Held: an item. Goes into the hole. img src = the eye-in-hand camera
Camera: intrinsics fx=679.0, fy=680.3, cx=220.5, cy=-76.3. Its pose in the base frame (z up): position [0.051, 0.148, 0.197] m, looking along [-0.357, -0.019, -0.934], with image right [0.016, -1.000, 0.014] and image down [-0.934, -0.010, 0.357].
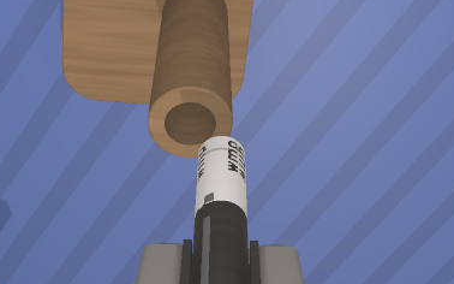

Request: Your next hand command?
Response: Move the item 7 mm left and 4 mm toward the camera. Then push it straight in.

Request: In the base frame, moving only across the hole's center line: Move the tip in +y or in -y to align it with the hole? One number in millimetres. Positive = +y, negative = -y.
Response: 7

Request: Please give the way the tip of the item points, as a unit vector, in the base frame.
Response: [-0.03, -0.02, -1.00]

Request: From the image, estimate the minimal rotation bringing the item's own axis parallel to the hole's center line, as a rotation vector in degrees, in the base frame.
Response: [1, -2, 0]

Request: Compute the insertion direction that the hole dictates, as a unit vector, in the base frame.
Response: [0.00, 0.00, -1.00]

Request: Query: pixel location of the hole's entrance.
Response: (190, 124)

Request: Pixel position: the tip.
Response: (221, 154)

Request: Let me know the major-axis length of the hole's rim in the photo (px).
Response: 52 px

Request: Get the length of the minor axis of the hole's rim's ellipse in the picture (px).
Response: 43 px

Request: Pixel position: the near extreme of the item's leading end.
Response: (222, 135)

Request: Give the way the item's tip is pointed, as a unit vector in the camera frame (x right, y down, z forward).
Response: [0.01, -0.33, 0.94]

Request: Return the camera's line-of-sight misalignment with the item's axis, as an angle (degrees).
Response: 38 deg

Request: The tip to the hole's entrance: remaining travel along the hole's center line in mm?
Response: 5 mm

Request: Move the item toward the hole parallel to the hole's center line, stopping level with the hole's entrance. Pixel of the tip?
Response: (221, 140)
